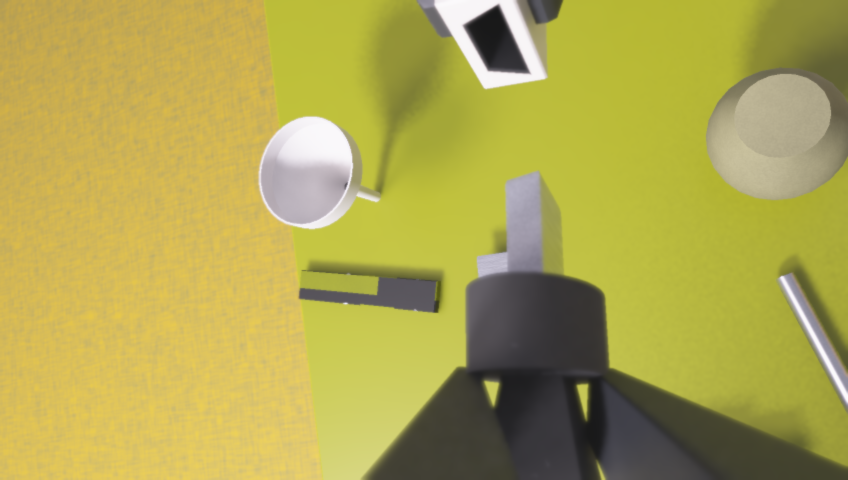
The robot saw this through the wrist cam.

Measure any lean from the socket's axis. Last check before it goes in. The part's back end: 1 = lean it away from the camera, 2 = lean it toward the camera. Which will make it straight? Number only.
2
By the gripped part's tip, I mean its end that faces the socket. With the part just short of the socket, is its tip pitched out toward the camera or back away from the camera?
Out toward the camera
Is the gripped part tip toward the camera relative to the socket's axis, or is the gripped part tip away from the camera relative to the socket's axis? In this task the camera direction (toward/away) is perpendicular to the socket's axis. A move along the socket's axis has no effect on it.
Away
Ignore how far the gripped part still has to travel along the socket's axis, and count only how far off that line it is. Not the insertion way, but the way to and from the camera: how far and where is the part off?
1.6 mm too far from the camera
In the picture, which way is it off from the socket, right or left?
right
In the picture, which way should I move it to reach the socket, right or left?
left
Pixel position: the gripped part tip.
(533, 192)
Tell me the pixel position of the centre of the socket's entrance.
(495, 45)
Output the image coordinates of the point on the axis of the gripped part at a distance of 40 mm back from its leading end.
(542, 444)
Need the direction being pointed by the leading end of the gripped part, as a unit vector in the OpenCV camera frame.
[0.01, -0.96, 0.27]
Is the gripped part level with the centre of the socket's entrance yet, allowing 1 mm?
No
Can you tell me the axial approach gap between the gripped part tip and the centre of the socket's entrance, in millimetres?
27.3 mm
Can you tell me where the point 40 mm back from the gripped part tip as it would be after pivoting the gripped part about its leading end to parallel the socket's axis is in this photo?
(536, 444)
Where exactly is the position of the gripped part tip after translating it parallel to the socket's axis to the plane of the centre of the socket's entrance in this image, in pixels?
(530, 49)
